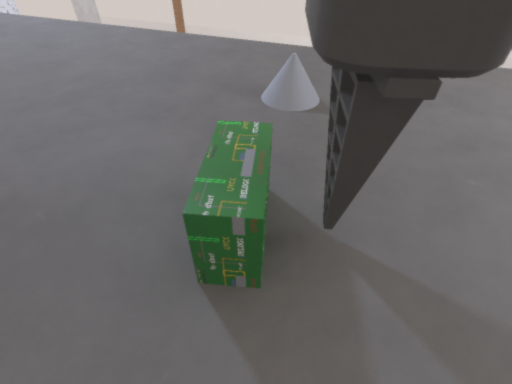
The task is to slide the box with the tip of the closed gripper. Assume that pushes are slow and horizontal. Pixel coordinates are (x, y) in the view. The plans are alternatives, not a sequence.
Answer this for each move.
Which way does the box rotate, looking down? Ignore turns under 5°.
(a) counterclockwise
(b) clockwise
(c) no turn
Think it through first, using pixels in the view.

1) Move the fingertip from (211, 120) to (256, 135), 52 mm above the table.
Center of mass: (238, 197)
Looking along the push, its line passes 40 mm left of the center of mass.
Pushing on the left turns it clockwise.
Answer: b

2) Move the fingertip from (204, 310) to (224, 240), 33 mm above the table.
Center of mass: (238, 197)
The line of the push goes through the center of mass.
That leaves almost no lever to turn it.
Answer: c

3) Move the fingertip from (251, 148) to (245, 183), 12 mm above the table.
Center of mass: (238, 197)
The line of the push goes through the center of mass.
That leaves almost no lever to turn it.
Answer: c
